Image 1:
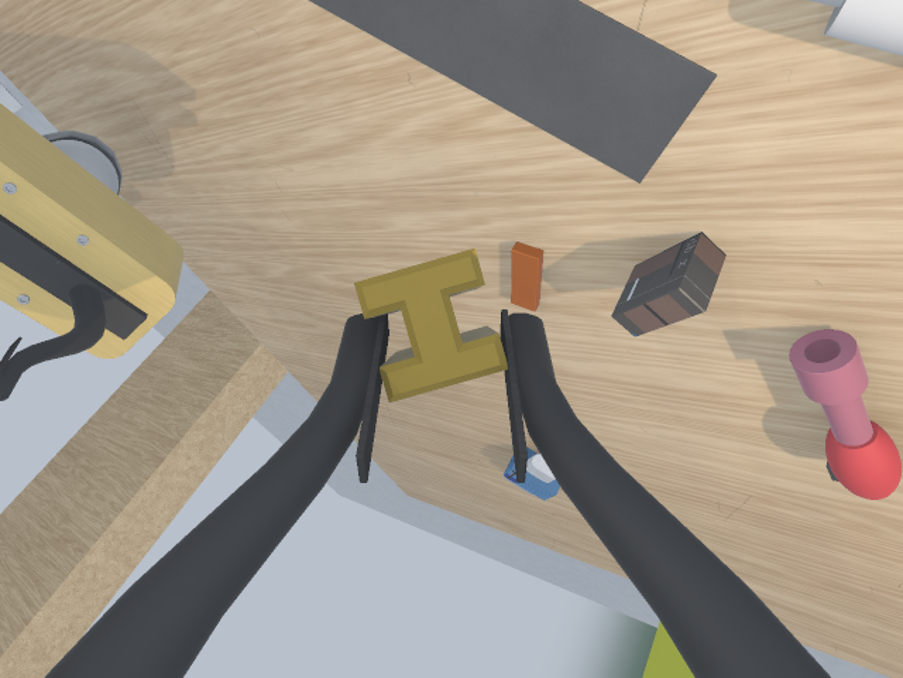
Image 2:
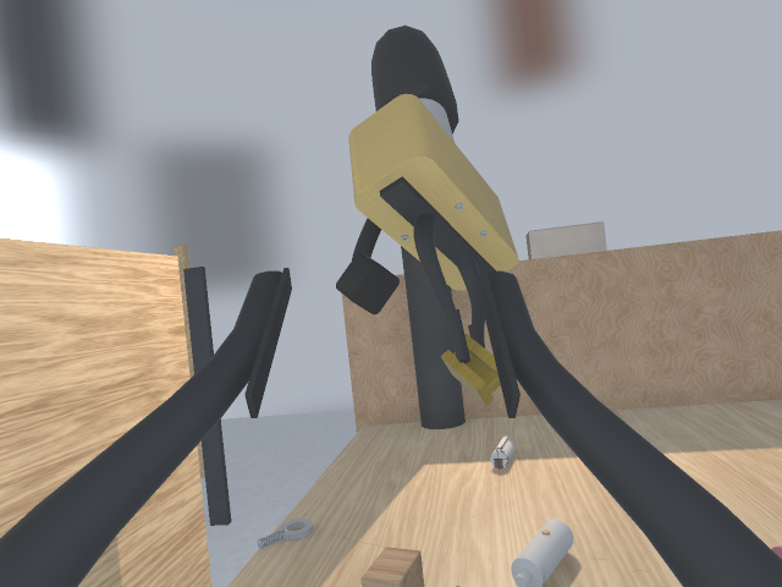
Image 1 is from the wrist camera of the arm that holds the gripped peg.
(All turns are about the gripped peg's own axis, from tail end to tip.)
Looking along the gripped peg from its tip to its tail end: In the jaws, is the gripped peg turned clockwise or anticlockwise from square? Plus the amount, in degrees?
Clockwise, 16°

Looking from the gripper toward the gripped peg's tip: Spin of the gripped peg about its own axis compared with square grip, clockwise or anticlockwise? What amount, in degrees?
Anticlockwise, 16°

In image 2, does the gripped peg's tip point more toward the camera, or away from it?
Toward

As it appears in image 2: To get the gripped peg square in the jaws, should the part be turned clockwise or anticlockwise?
Anticlockwise

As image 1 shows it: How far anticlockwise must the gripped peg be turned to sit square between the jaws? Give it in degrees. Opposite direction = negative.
-16
